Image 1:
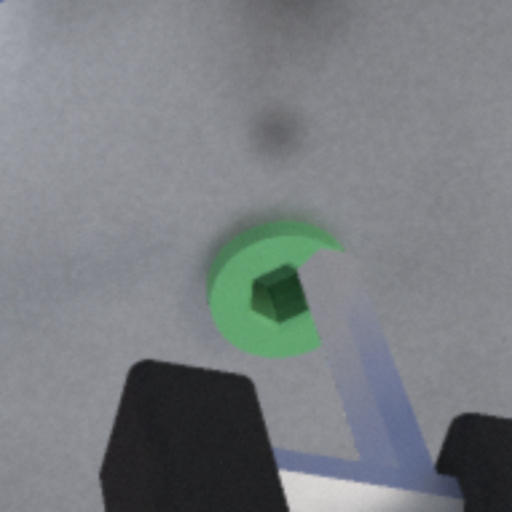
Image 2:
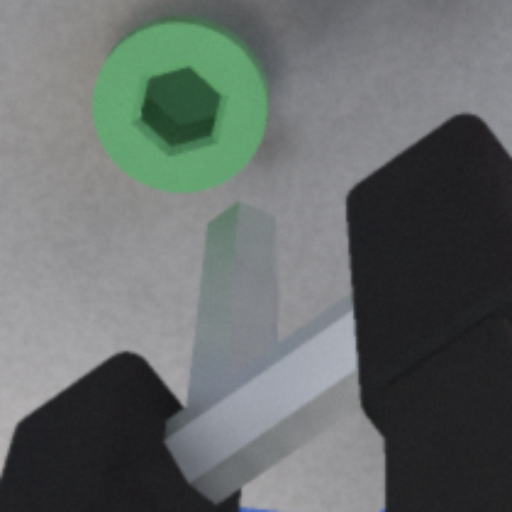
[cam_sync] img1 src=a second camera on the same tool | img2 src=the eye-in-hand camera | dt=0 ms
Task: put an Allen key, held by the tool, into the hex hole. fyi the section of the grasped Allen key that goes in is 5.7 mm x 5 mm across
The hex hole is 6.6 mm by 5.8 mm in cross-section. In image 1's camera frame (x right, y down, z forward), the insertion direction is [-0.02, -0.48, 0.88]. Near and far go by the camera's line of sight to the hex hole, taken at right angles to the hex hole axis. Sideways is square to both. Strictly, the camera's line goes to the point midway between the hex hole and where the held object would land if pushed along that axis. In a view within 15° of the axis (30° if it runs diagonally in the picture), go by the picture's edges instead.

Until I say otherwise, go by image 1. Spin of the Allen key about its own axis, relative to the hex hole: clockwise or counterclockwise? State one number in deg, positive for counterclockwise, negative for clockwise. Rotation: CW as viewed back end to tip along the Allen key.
20
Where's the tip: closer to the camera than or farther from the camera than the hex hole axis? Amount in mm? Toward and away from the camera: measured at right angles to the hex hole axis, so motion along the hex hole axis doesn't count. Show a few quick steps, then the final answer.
Image 1: tip at (328, 273), hex hole at (283, 297)
Image 2: tip at (243, 236), hex hole at (179, 108)
Let g be the gap along the axis, d the offset away from image 1's camera, and s the offset to the right in image 1
s ≈ 4.5 mm
In image 1 it looks -0.9 mm out along the axis: 0.58 g + 0.82 d - 0.01 s = -0.9
In image 2 it looks 7.9 mm across the axis (right is positive): -1.0 d + 0.01 s = 7.9
Solving: g = 9.6 mm, d = -7.9 mm
Answer: closer, 7.9 mm
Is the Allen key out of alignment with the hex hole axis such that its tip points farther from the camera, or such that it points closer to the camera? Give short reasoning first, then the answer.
Tip at (328, 273)
30 mm back along its center line: (398, 469)
If it were straight, that would be at (404, 486)
The difference has a component of 17.5 px closer to the camera
At about 10.28 px/mm, that's 17.5 / 10.28 = 1.7 mm
Its back end leans asin(1.7 / 30) = 3° that way, so its tip points farther from the camera
Answer: farther
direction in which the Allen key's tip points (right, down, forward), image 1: [0.00, -0.44, 0.90]
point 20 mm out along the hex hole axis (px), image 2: (149, 182)
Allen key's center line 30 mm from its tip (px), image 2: (233, 398)
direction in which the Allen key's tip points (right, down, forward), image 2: [0.00, -0.26, 0.97]
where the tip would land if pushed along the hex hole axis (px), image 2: (253, 197)
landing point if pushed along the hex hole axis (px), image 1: (307, 215)
